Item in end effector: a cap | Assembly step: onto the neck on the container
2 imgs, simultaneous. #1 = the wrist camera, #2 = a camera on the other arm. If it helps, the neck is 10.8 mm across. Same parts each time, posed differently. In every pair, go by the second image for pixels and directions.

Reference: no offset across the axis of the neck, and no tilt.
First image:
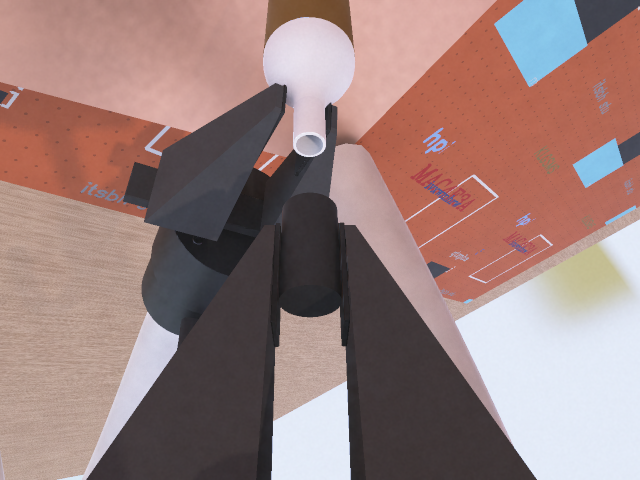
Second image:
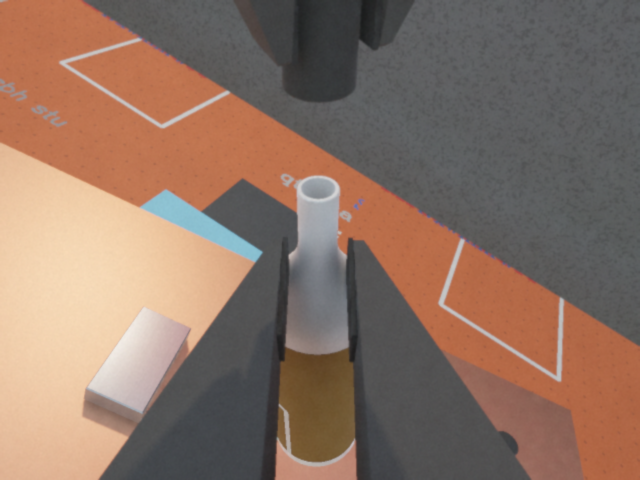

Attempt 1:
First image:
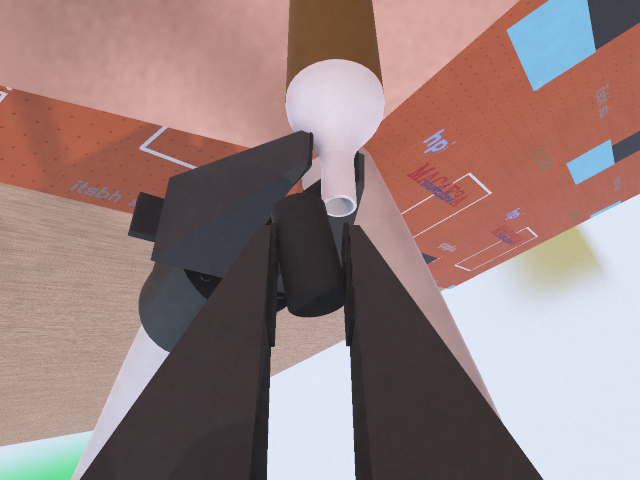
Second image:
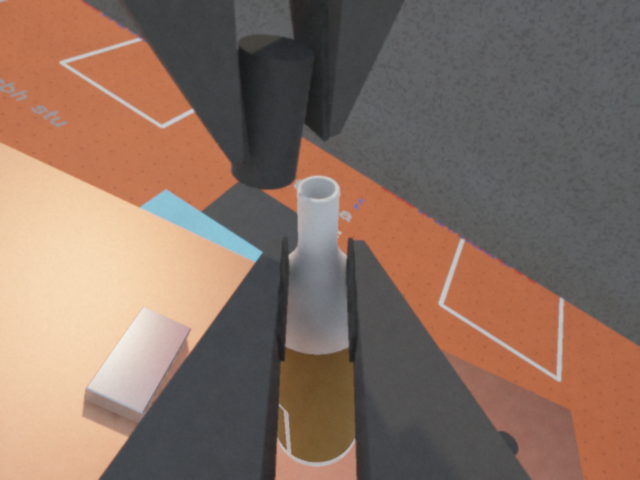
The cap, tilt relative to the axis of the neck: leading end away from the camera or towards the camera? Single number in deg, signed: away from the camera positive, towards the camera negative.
-6
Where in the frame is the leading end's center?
(263, 172)
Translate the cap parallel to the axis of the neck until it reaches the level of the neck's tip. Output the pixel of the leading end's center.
(265, 190)
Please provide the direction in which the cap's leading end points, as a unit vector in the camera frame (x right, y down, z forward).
[-0.15, 0.79, 0.60]

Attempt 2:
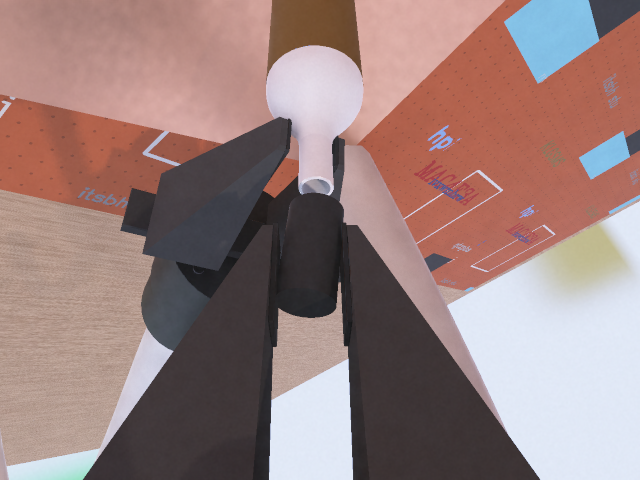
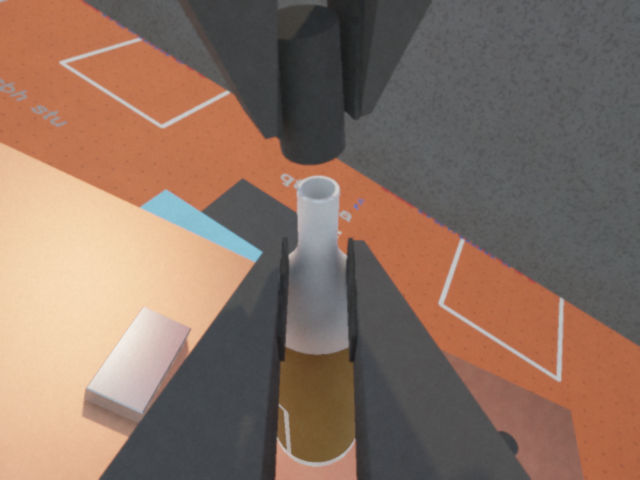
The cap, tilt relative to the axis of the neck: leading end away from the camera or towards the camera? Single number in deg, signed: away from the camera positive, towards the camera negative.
3
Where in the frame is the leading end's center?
(313, 145)
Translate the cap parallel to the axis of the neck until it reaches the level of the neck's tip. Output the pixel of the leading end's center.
(313, 181)
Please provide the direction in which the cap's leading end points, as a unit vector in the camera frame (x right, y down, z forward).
[0.09, 0.69, 0.72]

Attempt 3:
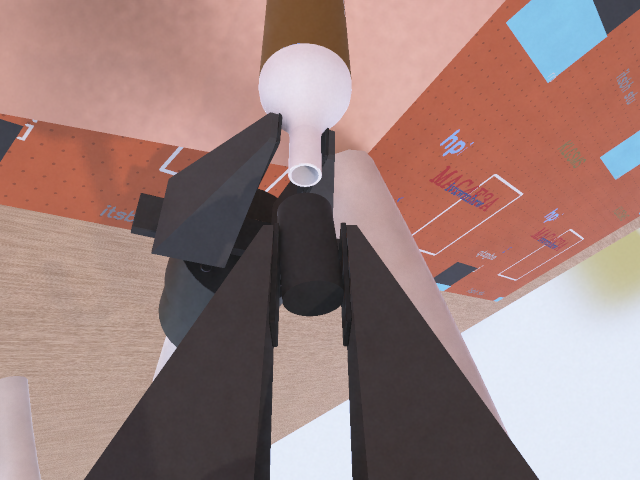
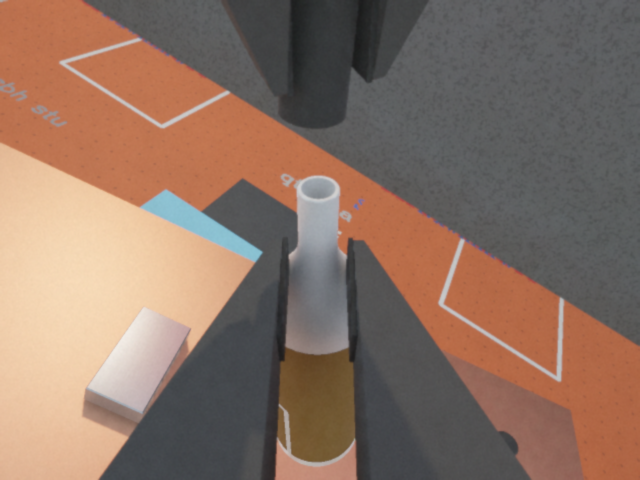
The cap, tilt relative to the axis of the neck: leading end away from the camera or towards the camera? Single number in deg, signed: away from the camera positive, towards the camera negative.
-4
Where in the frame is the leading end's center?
(312, 113)
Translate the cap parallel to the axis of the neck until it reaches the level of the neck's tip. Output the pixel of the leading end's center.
(312, 178)
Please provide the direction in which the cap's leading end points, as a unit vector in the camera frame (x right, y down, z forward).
[-0.06, 0.77, 0.63]

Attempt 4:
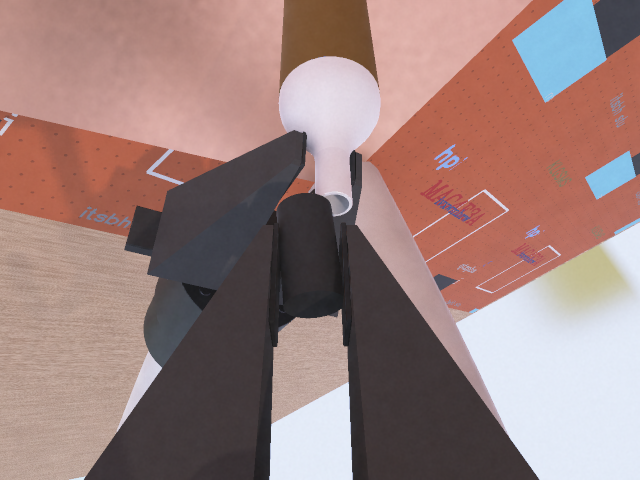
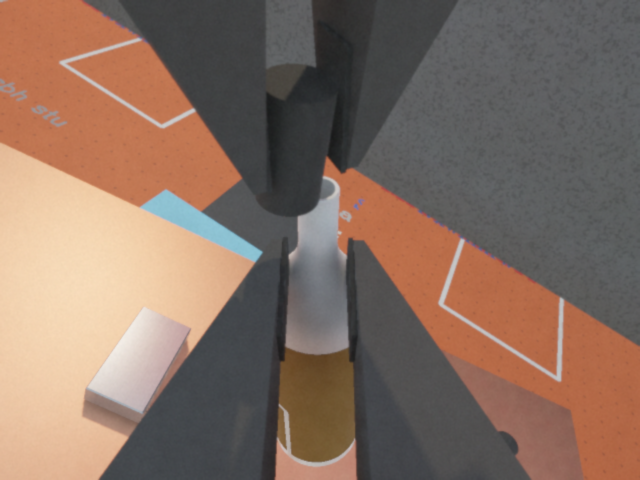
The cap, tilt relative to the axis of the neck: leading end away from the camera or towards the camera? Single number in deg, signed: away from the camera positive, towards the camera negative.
2
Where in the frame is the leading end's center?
(287, 195)
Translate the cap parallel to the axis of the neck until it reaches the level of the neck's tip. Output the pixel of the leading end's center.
(287, 198)
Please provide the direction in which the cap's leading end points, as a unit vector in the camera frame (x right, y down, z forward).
[-0.12, 0.70, 0.71]
